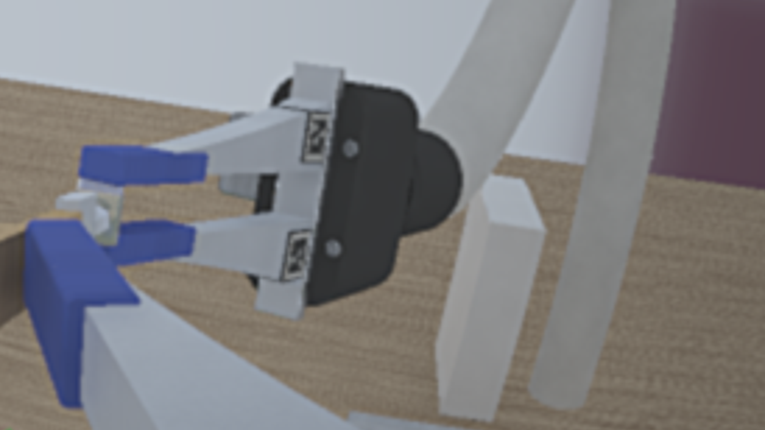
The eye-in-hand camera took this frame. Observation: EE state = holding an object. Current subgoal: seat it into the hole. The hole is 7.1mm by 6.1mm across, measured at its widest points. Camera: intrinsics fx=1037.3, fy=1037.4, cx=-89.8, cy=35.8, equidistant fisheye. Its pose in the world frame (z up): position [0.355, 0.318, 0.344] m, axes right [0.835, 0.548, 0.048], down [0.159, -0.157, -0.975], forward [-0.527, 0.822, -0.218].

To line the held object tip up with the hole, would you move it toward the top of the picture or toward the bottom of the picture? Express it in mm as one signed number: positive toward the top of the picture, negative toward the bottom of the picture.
-3.4

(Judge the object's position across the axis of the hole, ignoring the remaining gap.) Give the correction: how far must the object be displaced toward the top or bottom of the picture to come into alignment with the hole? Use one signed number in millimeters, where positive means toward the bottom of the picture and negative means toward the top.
+3.4 mm

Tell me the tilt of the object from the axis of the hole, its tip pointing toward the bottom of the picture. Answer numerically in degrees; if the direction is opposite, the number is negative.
2

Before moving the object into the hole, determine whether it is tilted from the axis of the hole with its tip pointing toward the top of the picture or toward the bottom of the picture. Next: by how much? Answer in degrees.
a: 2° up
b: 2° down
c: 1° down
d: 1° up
b

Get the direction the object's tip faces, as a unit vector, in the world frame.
[-0.15, 0.96, -0.23]

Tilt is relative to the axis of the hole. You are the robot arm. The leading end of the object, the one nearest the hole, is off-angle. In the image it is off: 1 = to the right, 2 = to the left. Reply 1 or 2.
1

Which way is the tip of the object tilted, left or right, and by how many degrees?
Right, 12 degrees

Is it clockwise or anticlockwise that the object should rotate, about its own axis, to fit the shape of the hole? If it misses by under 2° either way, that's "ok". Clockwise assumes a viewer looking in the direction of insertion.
Clockwise

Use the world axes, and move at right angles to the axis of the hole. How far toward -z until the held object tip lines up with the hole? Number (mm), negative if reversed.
3.3

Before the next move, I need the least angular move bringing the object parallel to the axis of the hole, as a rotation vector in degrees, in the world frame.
[0, 3, 12]

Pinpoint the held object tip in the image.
(96, 219)

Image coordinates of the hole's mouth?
(96, 217)

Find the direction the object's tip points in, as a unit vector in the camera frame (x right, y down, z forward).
[0.39, 0.05, 0.92]

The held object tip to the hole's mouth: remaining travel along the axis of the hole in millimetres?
Unclear from nearly end-on: probably 11 to 35 mm. A look from the side would help.

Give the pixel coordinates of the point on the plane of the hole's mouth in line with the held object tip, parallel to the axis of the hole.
(98, 203)
